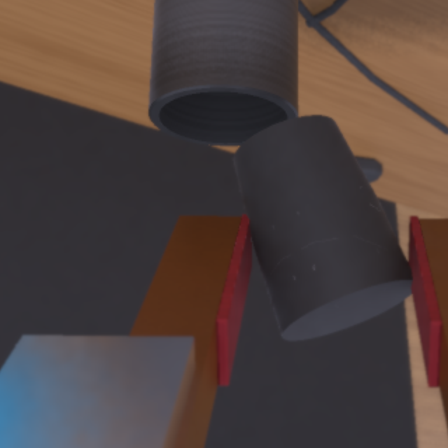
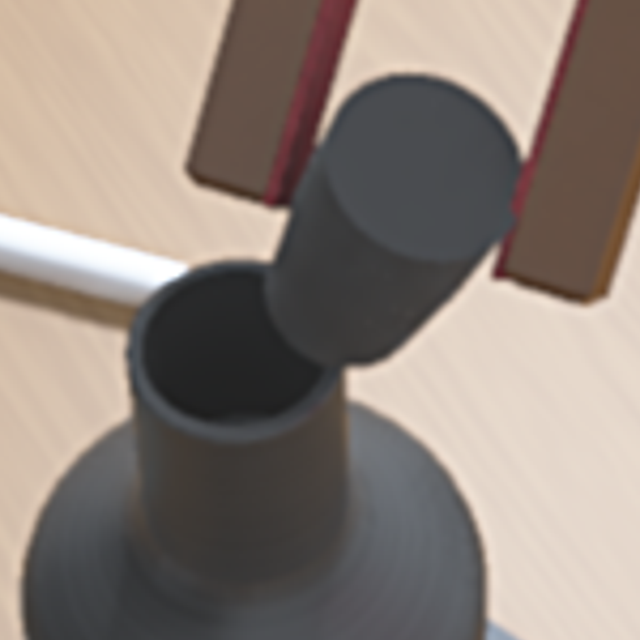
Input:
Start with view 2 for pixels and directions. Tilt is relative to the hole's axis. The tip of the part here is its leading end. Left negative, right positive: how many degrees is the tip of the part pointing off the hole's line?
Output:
-18°

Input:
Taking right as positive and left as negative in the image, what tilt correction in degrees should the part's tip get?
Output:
18°

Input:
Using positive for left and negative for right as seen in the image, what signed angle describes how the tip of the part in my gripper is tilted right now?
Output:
18°

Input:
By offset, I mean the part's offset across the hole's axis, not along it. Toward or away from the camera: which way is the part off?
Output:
Away from the camera

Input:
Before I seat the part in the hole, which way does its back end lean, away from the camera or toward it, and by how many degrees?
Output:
Toward the camera, by 9 degrees.

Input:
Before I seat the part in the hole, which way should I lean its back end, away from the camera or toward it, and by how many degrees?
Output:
Away from the camera, by 9 degrees.

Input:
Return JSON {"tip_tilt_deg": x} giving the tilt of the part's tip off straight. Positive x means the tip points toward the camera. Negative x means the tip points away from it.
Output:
{"tip_tilt_deg": -9}

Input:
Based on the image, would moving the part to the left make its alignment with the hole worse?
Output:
No

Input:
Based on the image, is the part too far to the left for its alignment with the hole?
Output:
No
